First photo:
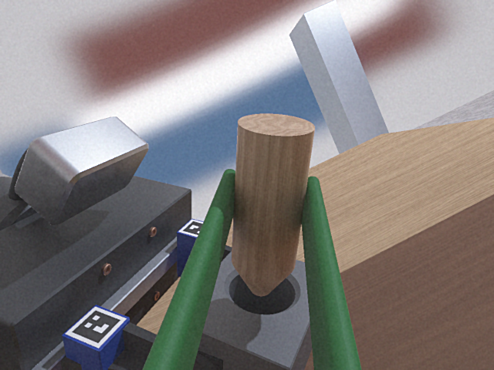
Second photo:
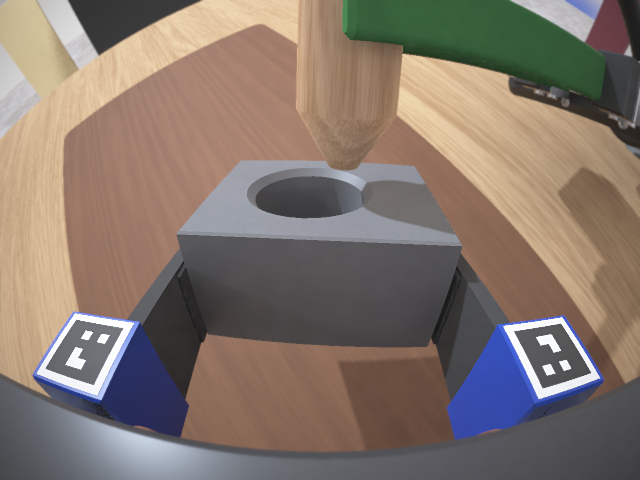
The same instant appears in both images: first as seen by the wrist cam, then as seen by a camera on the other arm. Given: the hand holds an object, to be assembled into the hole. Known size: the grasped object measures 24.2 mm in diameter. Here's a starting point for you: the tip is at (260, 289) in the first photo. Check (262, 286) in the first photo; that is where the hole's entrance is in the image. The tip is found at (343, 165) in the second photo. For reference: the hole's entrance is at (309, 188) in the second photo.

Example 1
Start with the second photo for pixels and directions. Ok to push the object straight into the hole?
No. Move the object 8.5 mm left and 1.9 mm toward the camera. Then push it straight in.
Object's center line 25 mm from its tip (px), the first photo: (265, 236)
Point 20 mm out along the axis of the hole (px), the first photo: (266, 246)
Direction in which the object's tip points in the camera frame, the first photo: [-0.06, 0.90, 0.43]
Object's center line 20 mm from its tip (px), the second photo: (347, 87)
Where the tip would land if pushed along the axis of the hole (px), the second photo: (342, 186)
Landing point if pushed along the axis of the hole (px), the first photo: (259, 300)
